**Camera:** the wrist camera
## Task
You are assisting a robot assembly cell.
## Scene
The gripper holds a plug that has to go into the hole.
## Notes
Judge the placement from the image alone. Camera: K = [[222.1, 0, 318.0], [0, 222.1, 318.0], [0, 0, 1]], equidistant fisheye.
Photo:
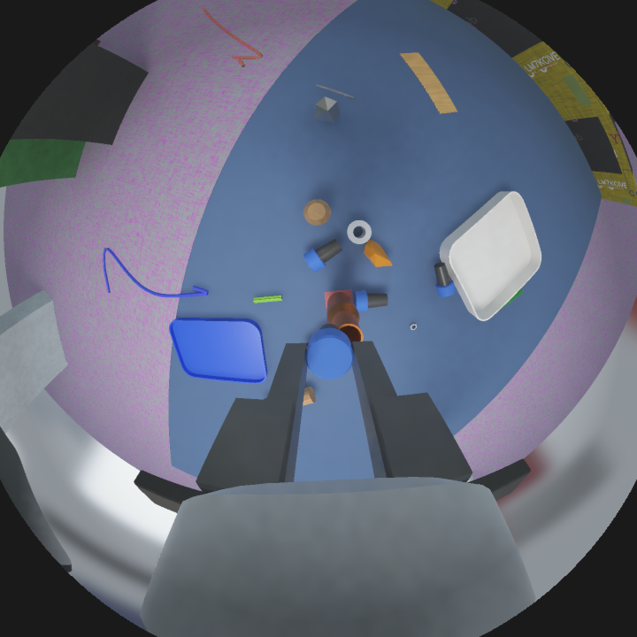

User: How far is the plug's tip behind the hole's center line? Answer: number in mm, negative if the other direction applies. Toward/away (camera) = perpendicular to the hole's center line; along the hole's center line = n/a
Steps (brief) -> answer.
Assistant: Tip at (329, 334), hole at (348, 338)
Gap along the axis ≈ 3.0 mm
Pushed straight in, it lands at (329, 332)
Its miss has a component of 7.7 px toward the viewer
Scale that way ≈ 1.3 px/mm
Offset = 7.7 / 1.3 = 5.9 mm
Answer: -5.9
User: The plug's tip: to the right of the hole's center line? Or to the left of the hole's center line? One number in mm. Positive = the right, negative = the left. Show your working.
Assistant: Tip at (329, 334), hole at (348, 338)
Gap along the axis ≈ 3.0 mm
Pushed straight in, it lands at (329, 332)
Its miss has a component of 18.0 px to the left
Scale that way ≈ 1.38 px/mm
Offset = 18.0 / 1.38 = 13.0 mm
Answer: -13.0
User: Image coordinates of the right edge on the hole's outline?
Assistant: (361, 336)
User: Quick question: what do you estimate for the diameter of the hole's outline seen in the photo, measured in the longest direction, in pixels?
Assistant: 26 px
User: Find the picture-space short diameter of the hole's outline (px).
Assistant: 24 px
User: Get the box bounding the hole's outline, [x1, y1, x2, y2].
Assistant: [335, 325, 361, 350]
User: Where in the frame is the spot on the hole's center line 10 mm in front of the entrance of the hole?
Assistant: (349, 342)
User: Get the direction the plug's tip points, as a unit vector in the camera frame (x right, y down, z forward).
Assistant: [0.05, -0.25, 0.97]
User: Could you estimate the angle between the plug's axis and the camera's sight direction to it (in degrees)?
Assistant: 18 degrees
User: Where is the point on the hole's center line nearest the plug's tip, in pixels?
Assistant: (348, 339)
